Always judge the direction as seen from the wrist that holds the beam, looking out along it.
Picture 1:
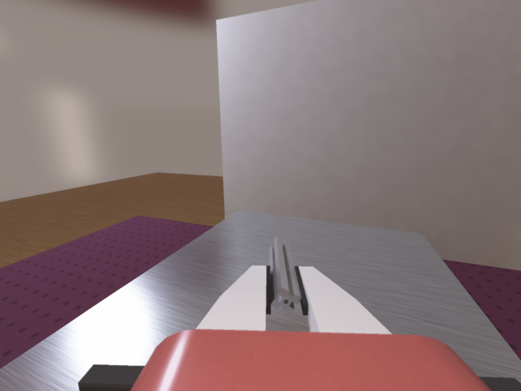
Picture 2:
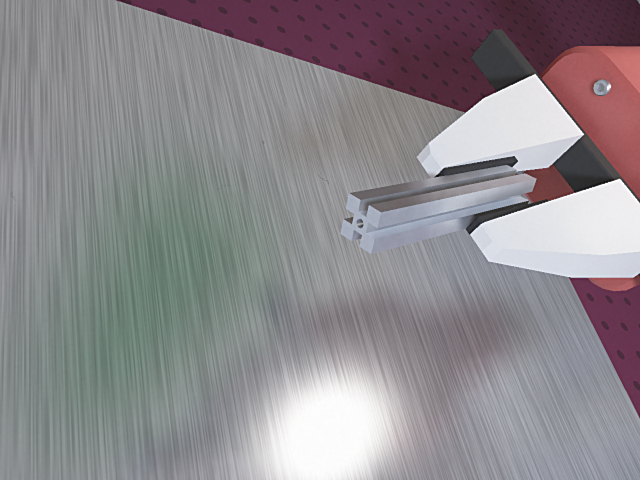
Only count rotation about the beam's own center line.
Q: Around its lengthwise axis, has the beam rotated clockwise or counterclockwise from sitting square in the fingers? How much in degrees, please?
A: clockwise, 28 degrees
